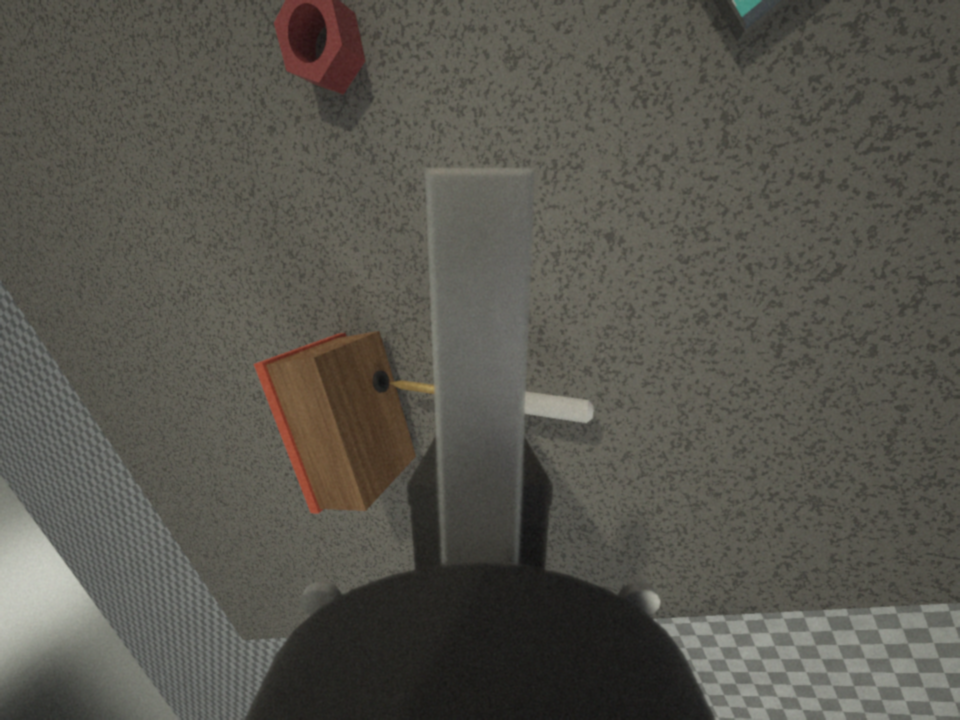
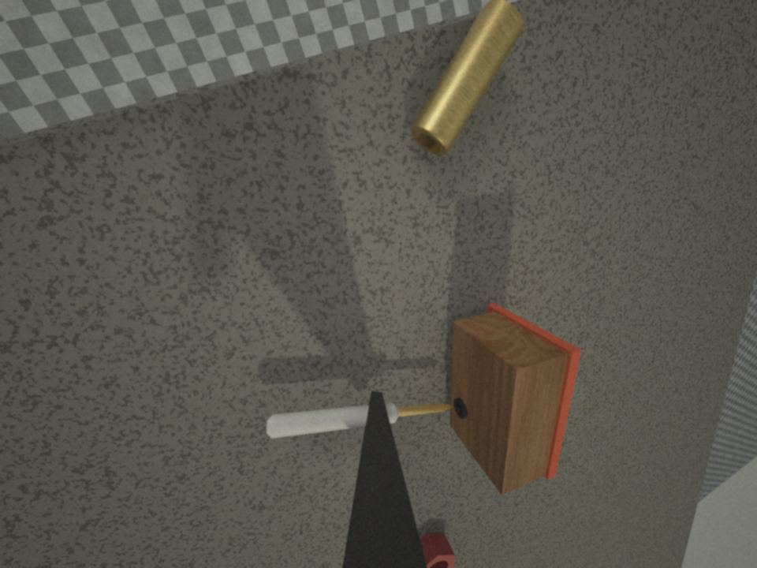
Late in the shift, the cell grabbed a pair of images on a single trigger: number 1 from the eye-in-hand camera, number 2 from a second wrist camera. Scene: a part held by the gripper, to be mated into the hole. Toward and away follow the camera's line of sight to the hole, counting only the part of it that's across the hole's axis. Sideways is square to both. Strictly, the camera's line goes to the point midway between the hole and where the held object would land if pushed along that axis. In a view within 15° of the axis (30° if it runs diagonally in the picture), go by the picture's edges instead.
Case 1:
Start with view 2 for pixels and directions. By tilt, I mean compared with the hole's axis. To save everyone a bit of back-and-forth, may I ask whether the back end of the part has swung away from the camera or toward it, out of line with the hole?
Toward
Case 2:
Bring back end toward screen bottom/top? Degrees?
Toward screen bottom, 9°
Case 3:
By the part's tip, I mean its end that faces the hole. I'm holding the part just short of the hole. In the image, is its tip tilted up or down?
Down
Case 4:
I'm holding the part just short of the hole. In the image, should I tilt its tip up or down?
Up
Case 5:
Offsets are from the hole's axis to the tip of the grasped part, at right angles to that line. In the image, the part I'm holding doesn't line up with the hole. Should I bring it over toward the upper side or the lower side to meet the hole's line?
lower
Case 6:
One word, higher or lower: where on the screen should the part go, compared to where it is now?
lower
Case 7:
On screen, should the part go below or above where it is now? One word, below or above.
below
